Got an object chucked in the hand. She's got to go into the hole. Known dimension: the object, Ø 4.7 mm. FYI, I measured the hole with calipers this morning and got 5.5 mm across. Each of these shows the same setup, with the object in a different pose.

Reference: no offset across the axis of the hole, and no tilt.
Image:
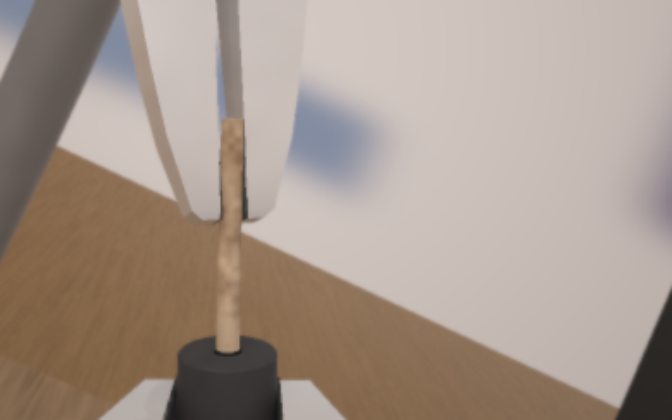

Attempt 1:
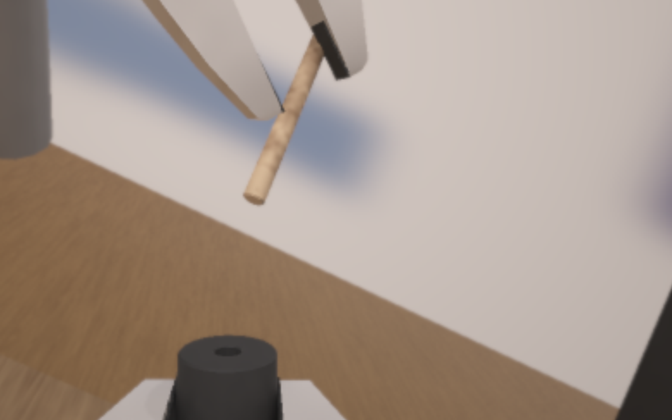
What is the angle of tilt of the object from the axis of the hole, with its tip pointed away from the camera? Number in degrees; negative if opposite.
-27.2
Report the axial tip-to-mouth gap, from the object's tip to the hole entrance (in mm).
29 mm

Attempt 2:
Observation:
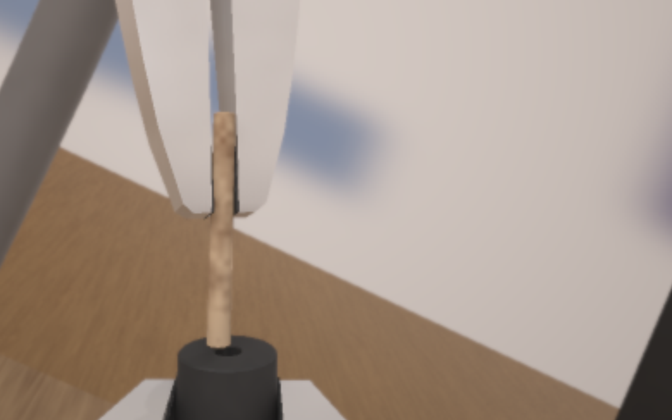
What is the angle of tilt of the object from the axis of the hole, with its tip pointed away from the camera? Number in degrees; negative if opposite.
-1.7
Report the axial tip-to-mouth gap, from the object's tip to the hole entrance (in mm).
1 mm

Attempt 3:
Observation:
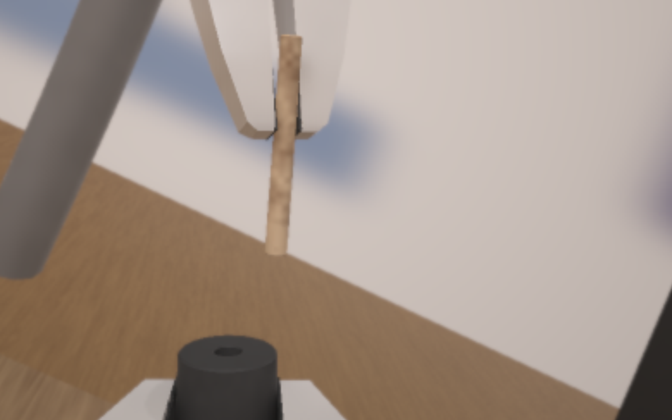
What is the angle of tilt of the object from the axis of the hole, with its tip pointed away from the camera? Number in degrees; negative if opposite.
+9.0
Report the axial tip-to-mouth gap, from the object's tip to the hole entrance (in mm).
18 mm

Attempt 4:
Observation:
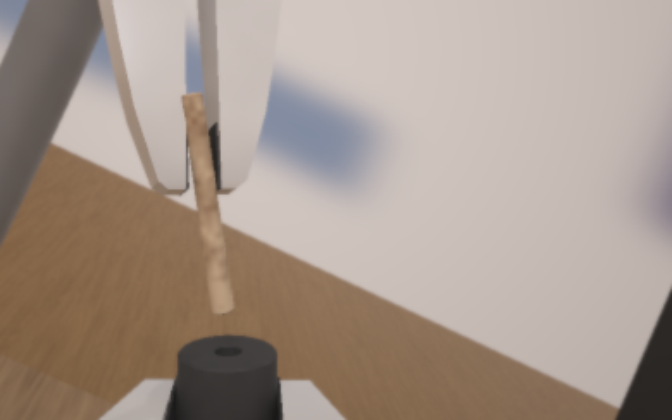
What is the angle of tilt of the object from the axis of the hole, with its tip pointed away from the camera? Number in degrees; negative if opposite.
+2.8
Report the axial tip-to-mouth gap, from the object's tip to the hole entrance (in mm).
6 mm

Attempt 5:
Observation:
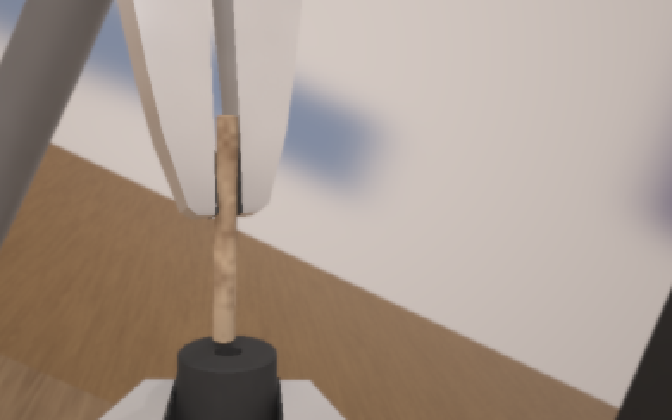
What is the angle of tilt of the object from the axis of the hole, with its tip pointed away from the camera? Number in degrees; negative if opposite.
+2.3
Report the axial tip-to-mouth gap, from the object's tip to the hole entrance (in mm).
1 mm

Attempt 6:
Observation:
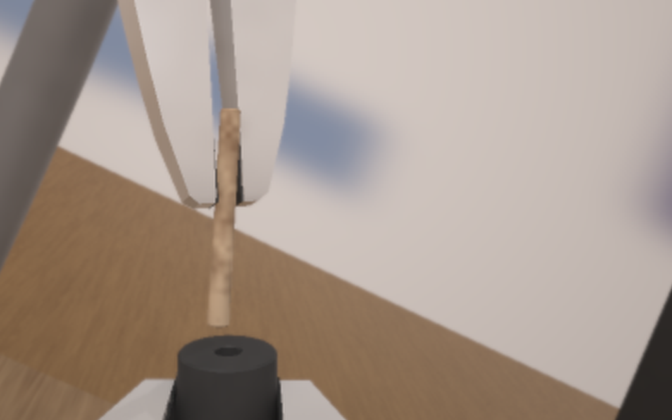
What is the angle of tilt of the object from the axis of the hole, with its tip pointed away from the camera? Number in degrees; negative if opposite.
-0.1
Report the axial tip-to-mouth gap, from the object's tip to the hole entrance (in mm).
3 mm

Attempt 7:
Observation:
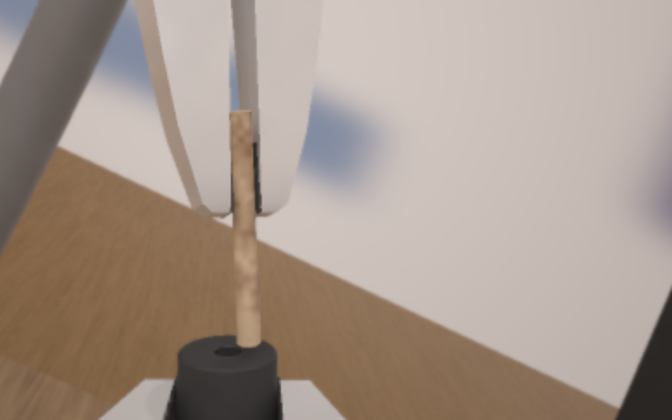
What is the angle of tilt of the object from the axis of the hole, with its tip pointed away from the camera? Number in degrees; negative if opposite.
+0.8
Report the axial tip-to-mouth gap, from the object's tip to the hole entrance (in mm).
2 mm
